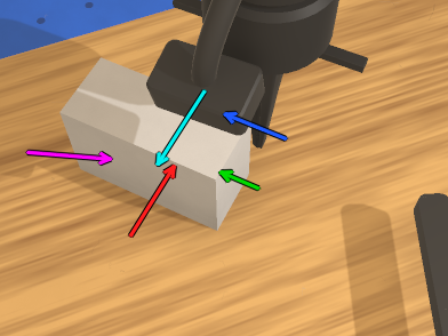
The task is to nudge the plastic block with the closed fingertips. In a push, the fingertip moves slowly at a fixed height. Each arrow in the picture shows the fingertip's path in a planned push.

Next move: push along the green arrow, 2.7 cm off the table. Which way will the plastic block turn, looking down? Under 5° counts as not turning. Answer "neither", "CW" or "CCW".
neither
